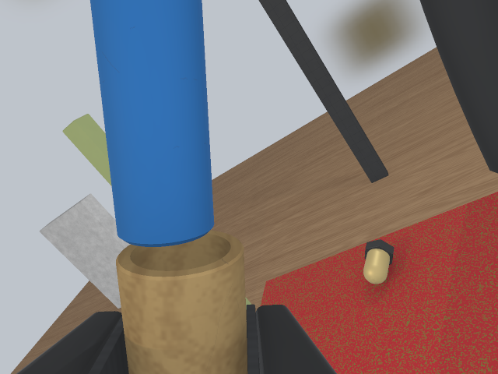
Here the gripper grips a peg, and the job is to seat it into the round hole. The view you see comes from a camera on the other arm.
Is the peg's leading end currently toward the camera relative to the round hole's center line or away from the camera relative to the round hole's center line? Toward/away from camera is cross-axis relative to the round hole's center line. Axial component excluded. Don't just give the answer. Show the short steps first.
Tip at (167, 231), round hole at (181, 249)
Gap along the axis ≈ 3.0 mm
Pushed straight in, it lands at (168, 246)
Its miss has a component of 4.2 px away from the camera
Scale that way ≈ 1.99 px/mm
Offset = 4.2 / 1.99 = 2.1 mm
Final answer: Away

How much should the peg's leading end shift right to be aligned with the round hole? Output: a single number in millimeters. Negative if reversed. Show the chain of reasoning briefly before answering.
Tip at (167, 231), round hole at (181, 249)
Gap along the axis ≈ 3.0 mm
Pushed straight in, it lands at (168, 246)
Its miss has a component of 12.7 px left
Scale that way ≈ 5.63 px/mm
Offset = 12.7 / 5.63 = 2.3 mm
Final answer: 2.3

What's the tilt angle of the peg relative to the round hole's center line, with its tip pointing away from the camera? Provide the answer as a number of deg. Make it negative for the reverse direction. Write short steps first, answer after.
Tip at (167, 231)
30 mm back along its center line: (152, 57)
If it were straight, that would be at (152, 57)
The difference has a component of 0.0 px away from the camera
At about 0.96 px/mm, that's 0.0 / 0.96 = 0.0 mm
Its back end leans asin(0.0 / 30) = 0° that way
Final answer: 0

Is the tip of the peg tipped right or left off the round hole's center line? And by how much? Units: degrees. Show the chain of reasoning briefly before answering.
Tip at (167, 231)
30 mm back along its center line: (152, 57)
If it were straight, that would be at (152, 57)
The difference has a component of 0.0 px left
At about 6.27 px/mm, that's 0.0 / 6.27 = 0.0 mm
Its back end leans asin(0.0 / 30) = 0° that way
Final answer: 0°

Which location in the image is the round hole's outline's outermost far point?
(179, 233)

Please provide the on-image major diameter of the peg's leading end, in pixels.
87 px

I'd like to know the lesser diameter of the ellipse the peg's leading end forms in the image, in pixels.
27 px

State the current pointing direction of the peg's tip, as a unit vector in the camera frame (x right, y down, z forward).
[0.03, 0.98, 0.21]

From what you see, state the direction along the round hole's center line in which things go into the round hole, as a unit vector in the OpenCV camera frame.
[0.03, 0.98, 0.21]

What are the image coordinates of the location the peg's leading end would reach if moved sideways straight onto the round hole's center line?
(180, 233)
